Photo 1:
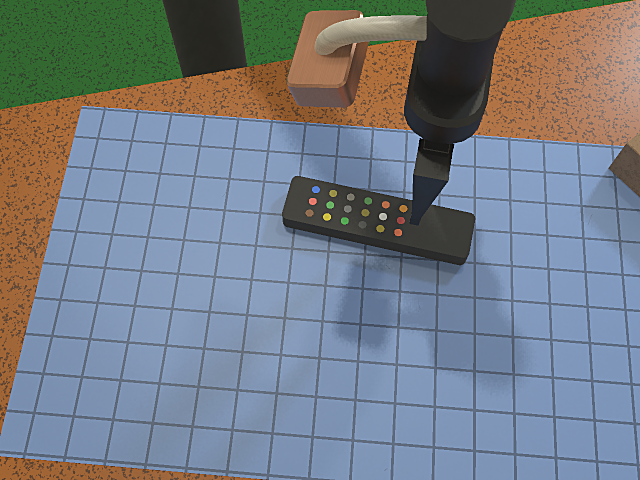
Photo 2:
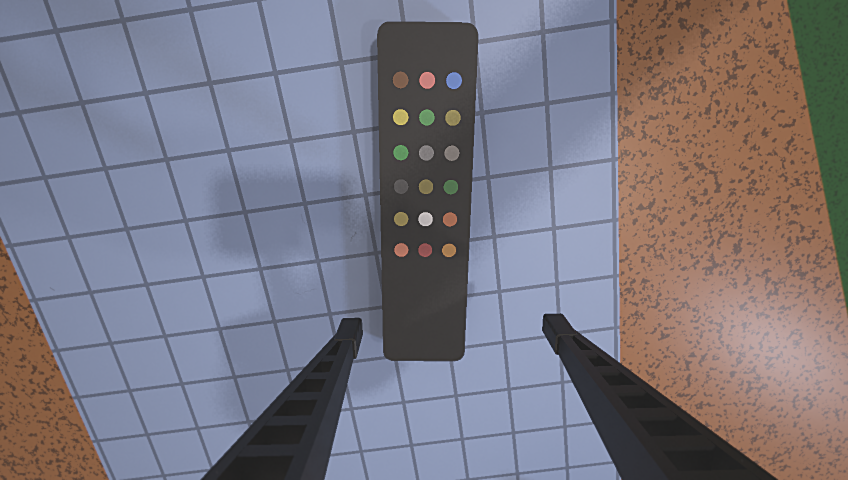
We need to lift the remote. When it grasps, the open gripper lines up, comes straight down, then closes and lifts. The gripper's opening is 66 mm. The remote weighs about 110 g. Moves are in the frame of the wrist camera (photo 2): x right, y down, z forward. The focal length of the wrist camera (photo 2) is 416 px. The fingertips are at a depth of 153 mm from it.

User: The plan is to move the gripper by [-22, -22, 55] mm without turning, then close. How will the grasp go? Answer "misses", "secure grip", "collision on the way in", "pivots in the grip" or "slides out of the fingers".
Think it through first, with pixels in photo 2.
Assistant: Open fingertips: [334, 259] and [466, 257]
Their height above the table: 20 mm
Way in: clear.
Between the pads: nothing. They close 2 mm short of it.
Answer: misses

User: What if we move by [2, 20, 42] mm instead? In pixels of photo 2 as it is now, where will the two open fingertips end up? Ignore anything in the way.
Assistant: [381, 350] and [522, 347]

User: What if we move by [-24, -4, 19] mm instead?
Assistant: [312, 306] and [471, 303]
